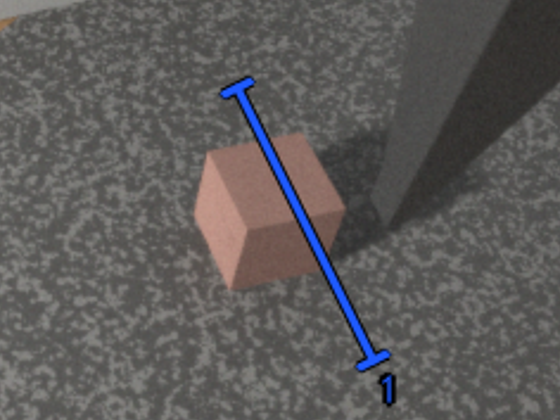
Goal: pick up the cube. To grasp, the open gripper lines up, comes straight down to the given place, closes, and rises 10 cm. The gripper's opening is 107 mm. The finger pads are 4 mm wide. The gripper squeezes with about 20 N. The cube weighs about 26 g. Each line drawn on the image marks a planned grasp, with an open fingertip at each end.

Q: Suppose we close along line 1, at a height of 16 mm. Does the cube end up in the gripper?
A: Yes
